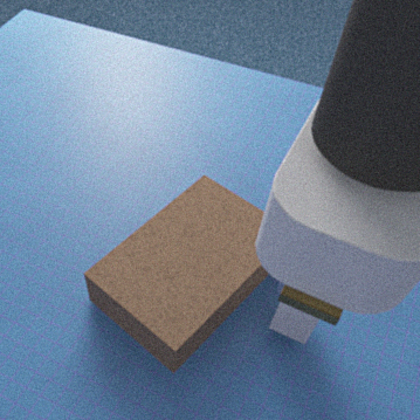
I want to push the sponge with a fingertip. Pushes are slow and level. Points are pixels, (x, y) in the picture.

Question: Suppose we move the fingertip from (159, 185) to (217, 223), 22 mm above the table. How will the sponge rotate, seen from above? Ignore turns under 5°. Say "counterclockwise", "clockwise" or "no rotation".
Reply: clockwise
